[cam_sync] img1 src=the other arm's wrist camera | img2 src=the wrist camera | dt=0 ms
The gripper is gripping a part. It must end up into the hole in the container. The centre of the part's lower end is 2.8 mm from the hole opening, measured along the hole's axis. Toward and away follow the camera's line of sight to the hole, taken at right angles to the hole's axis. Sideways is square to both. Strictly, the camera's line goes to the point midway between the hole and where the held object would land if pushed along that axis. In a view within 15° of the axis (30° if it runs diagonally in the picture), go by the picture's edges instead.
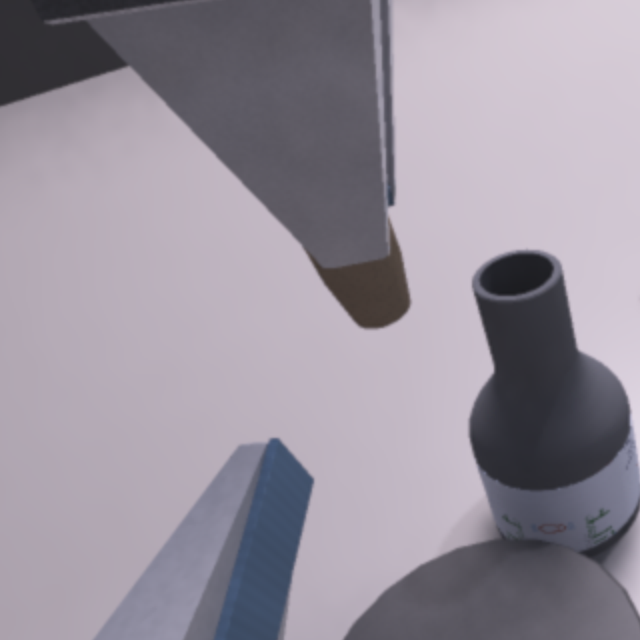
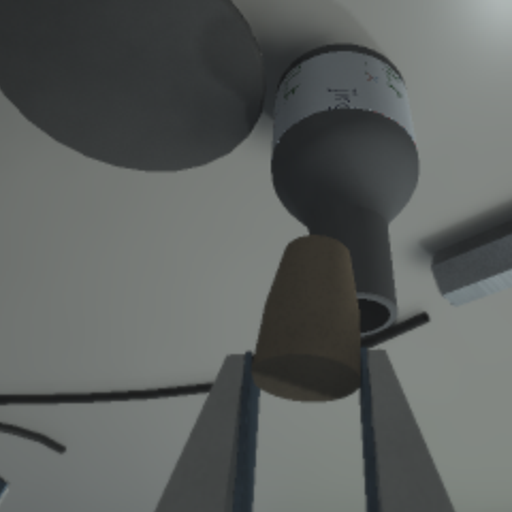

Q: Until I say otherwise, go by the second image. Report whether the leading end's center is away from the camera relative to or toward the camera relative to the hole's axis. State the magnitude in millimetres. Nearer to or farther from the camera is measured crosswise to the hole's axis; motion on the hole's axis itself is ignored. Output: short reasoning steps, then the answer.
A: The second image: leading end at (317, 256), hole at (353, 317)
The first image: leading end at (382, 309), hole at (516, 273)
Let g be the gap along the axis, d the offset away from the second image's camera, and s the offset to the right in the second image
s ≈ -6.9 mm
In the second image it looks -11.2 mm out along the axis: 0.88 g + 0.48 d + 0.02 s = -11.2
In the first image it looks -28.6 mm across the axis (right is positive): 1.0 d + 0.03 s = -28.6
Solving: g = 2.9 mm, d = -28.4 mm
Answer: toward, 28.4 mm

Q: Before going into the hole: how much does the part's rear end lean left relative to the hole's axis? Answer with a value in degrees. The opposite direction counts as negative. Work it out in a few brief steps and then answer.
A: Leading end at (317, 256)
20 mm back along its center line: (307, 357)
If it were straight, that would be at (318, 359)
The difference has a component of 10.3 px left
At about 6.38 px/mm, that's 10.3 / 6.38 = 1.6 mm
Its rear end leans asin(1.6 / 20) = 5° that way, so its leading end points right
Answer: +5

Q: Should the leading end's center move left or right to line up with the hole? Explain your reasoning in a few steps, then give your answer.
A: Leading end at (317, 256), hole at (353, 317)
Gap along the axis ≈ 2.8 mm
Pushed straight in, it lands at (317, 243)
Its miss has a component of 33.3 px left
Scale that way ≈ 4.86 px/mm
Offset = 33.3 / 4.86 = 6.9 mm
Answer: right
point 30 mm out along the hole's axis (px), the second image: (361, 455)
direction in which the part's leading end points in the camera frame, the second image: [0.04, -0.76, 0.64]
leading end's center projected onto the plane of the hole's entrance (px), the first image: (386, 319)
